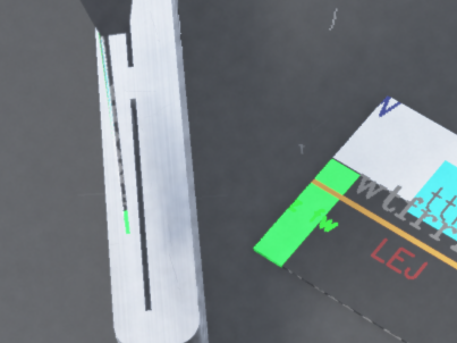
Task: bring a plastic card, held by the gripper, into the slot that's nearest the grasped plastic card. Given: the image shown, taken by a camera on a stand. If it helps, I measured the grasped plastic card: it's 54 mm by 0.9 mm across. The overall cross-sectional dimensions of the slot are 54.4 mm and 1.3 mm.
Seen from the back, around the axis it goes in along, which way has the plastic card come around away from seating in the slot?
Counterclockwise

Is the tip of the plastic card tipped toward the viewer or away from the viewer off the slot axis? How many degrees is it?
0 deg

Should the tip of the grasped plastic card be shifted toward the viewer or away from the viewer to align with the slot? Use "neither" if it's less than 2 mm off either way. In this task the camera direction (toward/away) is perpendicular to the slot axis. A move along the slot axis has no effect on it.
toward

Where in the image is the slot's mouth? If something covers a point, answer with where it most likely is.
(140, 201)

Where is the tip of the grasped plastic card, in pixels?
(113, 128)

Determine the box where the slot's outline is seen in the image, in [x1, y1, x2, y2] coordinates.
[130, 101, 151, 306]

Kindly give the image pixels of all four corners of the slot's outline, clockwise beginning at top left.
(130, 102), (136, 101), (151, 306), (145, 306)

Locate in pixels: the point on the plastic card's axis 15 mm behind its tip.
(108, 83)

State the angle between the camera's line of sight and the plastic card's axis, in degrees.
37

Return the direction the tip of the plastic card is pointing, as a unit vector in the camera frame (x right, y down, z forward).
[-0.07, 0.53, 0.84]

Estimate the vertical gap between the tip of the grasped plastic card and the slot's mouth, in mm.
12.9

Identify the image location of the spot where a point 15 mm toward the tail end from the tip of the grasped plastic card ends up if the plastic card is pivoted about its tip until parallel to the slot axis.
(104, 84)

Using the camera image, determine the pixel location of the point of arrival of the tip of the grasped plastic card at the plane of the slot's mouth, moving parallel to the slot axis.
(120, 163)
